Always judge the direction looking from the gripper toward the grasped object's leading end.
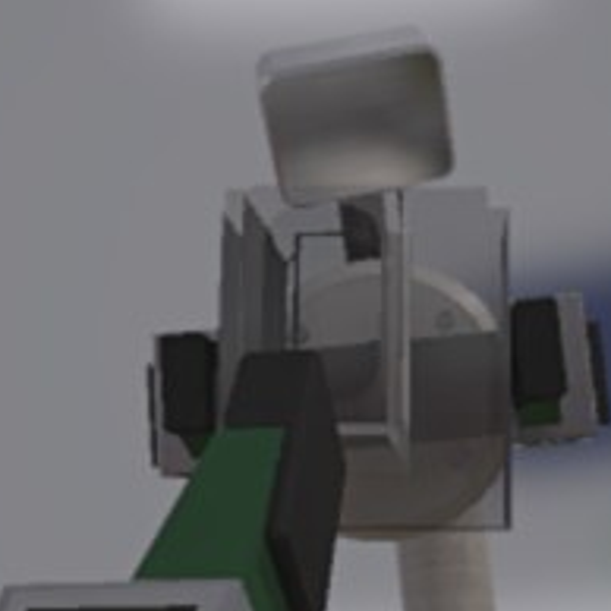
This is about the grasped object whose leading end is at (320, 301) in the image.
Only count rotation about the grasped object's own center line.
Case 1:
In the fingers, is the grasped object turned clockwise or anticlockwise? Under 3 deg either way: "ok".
Anticlockwise
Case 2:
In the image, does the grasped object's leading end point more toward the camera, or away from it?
Toward
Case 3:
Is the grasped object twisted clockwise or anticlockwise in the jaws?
Anticlockwise
